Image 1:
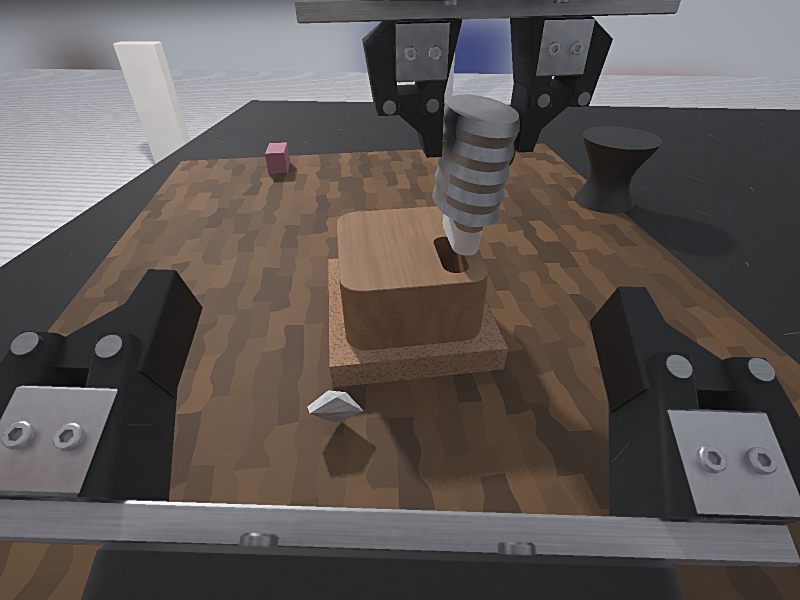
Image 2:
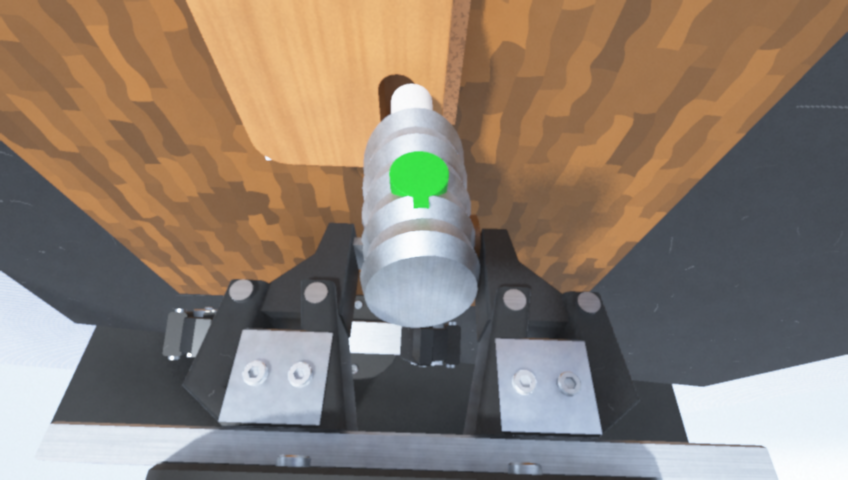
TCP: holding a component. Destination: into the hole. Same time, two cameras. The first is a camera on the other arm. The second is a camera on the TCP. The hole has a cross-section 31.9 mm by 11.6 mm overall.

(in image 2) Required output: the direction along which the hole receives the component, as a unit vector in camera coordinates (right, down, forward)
[0.03, -0.86, 0.52]

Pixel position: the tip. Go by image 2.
[411, 126]

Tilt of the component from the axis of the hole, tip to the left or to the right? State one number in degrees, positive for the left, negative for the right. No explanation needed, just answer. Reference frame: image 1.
5

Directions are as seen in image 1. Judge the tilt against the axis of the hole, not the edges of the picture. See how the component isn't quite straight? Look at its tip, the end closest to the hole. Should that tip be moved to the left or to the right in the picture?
Right

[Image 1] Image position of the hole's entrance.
[450, 253]

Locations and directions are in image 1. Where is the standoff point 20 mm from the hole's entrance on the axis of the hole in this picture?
[453, 213]

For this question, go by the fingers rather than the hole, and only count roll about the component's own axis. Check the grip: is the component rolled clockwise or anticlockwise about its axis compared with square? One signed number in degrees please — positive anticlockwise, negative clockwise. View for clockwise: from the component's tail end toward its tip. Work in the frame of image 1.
0

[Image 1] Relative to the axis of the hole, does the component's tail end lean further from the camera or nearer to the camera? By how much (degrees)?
further, 1 degree

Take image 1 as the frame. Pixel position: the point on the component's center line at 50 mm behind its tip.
[479, 124]

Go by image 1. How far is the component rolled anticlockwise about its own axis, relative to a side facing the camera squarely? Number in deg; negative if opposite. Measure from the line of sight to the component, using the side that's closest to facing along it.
19

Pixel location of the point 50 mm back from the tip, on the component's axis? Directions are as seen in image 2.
[419, 275]

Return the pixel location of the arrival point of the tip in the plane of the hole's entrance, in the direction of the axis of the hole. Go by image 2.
[412, 112]

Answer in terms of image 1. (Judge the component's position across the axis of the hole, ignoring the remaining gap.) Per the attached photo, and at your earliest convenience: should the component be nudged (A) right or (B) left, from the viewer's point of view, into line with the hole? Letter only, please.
B

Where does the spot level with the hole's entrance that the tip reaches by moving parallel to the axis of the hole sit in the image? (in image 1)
[458, 250]

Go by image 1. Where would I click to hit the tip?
[459, 238]

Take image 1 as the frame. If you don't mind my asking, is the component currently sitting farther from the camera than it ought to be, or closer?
farther

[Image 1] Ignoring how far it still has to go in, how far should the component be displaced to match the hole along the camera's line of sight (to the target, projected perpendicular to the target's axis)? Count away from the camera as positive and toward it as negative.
-3.7 mm

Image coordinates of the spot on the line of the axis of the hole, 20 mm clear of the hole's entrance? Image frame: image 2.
[394, 166]

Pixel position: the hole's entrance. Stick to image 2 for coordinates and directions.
[398, 118]

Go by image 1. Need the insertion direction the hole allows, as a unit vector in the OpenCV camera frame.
[0.01, 0.79, 0.61]

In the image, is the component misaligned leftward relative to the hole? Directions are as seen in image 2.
No
